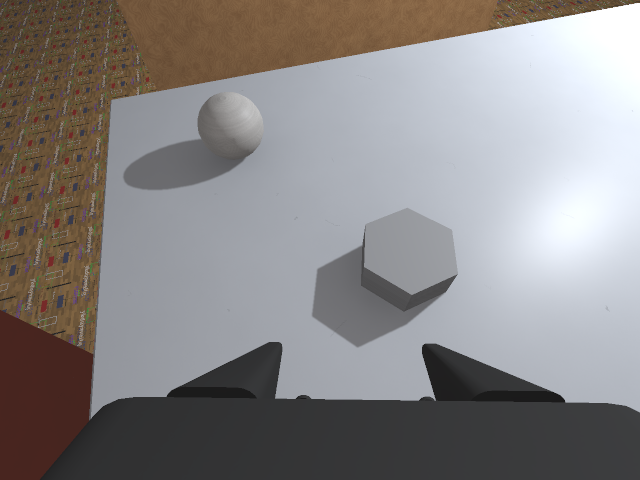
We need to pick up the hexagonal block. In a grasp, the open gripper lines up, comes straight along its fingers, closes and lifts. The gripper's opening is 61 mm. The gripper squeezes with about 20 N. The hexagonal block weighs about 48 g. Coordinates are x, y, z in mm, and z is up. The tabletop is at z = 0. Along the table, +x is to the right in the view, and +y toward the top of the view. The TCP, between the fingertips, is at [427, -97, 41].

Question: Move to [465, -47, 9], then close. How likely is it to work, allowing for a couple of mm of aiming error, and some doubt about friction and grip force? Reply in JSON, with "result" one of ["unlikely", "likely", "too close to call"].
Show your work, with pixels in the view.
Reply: Open fingertips: [356, 278] and [460, 278]
Their height above the table: 9 mm
Way in: clear.
The fingers overlap it by 22 mm from their tips.
Width at the pads: 51 mm
Once gripped, the pads press on it head-on.
Weight: about 48 g
Center of mass: [405, 258]
The pads can hold that.
Answer: {"result": "likely"}
